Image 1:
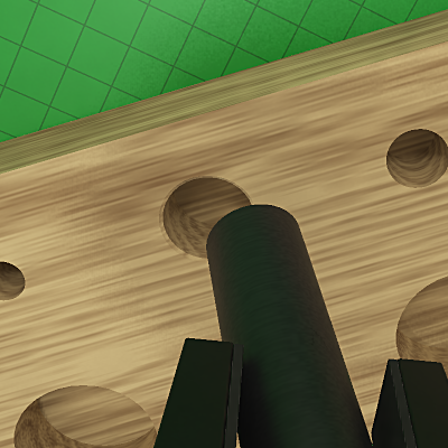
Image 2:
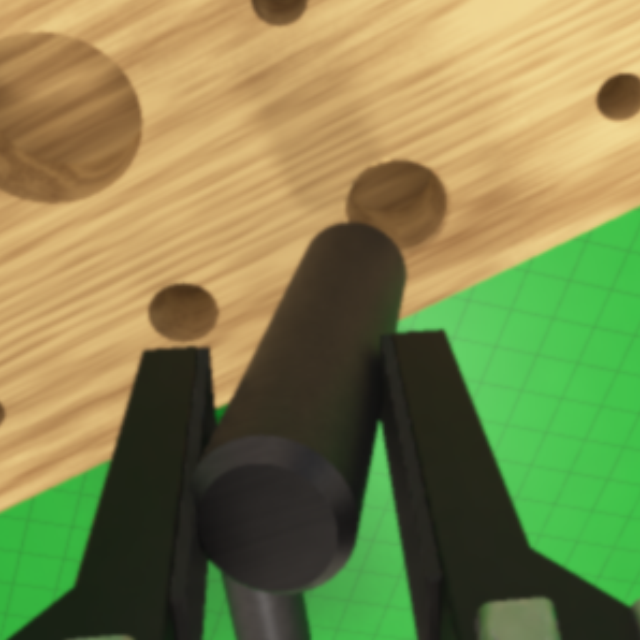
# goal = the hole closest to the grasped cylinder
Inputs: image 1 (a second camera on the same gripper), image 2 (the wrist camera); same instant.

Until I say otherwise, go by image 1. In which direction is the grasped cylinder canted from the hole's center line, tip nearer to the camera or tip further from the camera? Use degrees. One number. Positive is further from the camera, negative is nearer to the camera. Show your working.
Tip at x=252, y=235
30 mm back along its center line: x=282, y=352
If it were straight, that would be at x=245, y=326
The difference has a component of 26.6 px further from the camera
At about 5.15 px/mm, that's 26.6 / 5.15 = 5.2 mm
Its rear end leans asin(5.2 / 30) = 10° that way, so its tip points nearer to the camera
Answer: -10

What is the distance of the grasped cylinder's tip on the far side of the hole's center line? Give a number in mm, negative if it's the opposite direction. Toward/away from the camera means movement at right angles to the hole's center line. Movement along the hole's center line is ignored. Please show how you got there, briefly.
Image 1: tip at x=252, y=235, hole at x=208, y=220
Image 2: tip at x=355, y=268, hole at x=397, y=207
Let g be the gap along the axis, d the offset away from image 1's camera, and s the offset to the right in image 1
s ≈ 9.3 mm
In image 1 it looks 1.5 mm out along the axis: 0.47 g + 0.88 d - 0.05 s = 1.5
In image 2 it looks 8.2 mm out along the axis: 0.5 g - 0.84 d - 0.2 s = 8.2
Solving: g = 12.6 mm, d = -4.5 mm
Answer: -4.5

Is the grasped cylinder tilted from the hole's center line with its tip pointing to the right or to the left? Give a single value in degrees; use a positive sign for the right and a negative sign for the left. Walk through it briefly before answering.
Tip at x=252, y=235
30 mm back along its center line: x=282, y=352
If it were straight, that would be at x=245, y=326
The difference has a component of 40.9 px to the right
At about 6.1 px/mm, that's 40.9 / 6.1 = 6.7 mm
Its rear end leans asin(6.7 / 30) = 13° that way, so its tip points to the left
Answer: -13
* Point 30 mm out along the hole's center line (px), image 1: x=193, y=300
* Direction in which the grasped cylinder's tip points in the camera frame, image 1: [-0.27, -0.52, 0.81]
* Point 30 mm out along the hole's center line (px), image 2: x=423, y=301
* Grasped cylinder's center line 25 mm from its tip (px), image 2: x=332, y=334
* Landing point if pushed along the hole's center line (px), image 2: x=349, y=231
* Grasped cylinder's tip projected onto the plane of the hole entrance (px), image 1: x=254, y=206

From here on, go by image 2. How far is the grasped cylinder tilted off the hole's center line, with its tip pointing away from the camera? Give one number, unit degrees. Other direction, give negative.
12
